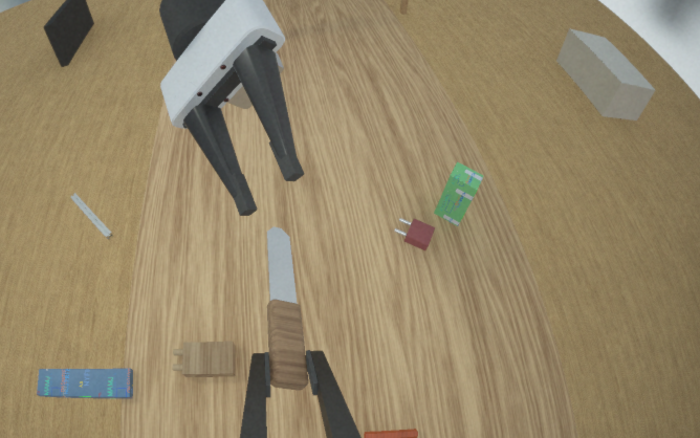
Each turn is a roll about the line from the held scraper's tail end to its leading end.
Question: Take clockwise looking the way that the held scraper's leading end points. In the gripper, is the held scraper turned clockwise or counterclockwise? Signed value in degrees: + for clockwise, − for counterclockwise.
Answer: 20
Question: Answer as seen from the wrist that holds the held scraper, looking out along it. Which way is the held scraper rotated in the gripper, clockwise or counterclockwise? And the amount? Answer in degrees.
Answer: clockwise, 20 degrees
